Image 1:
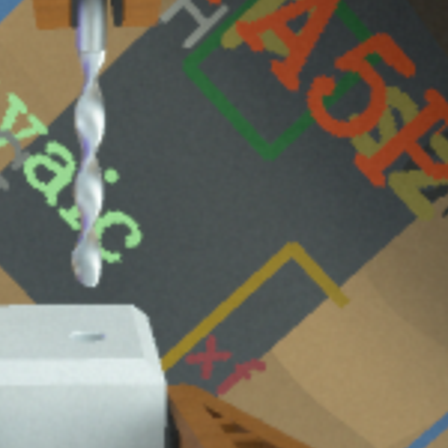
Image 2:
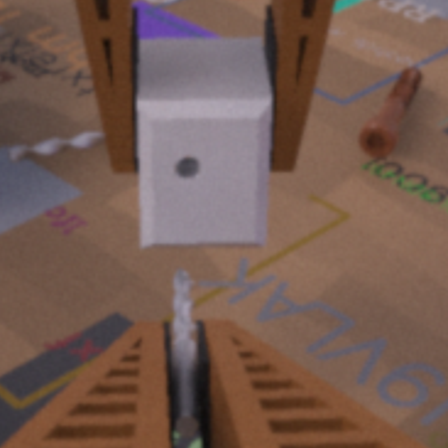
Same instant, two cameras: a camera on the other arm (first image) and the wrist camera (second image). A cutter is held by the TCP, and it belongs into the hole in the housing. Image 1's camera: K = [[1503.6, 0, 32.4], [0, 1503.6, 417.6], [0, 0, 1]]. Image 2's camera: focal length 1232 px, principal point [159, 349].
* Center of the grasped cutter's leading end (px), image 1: [86, 281]
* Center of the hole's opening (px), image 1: [87, 336]
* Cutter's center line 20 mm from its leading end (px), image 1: [89, 131]
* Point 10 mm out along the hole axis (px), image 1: [87, 251]
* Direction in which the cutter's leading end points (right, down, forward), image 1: [0.00, 0.86, 0.51]
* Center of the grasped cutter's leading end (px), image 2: [184, 277]
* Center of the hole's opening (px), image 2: [187, 168]
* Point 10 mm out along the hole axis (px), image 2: [189, 197]
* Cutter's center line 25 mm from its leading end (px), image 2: [185, 335]
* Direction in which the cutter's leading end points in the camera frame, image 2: [0.01, -0.41, 0.91]
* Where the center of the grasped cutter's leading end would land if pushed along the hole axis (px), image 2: [184, 273]
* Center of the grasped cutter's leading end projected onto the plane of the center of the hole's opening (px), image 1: [86, 292]

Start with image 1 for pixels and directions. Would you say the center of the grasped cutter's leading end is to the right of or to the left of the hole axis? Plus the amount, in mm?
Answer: Left, 0.1 mm

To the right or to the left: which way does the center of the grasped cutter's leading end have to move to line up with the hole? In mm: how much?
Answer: Right, 0.1 mm

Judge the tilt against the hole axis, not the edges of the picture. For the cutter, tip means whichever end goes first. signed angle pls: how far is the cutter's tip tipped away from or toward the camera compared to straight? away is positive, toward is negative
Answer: +11°

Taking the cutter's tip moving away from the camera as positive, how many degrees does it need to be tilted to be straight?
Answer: -11°

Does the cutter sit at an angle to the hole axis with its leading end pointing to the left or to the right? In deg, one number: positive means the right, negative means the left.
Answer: -1

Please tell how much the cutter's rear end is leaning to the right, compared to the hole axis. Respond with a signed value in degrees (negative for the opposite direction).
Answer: +1

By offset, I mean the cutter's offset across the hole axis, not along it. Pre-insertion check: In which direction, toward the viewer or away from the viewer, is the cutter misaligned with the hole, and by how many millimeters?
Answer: Away from the viewer, 20.3 mm
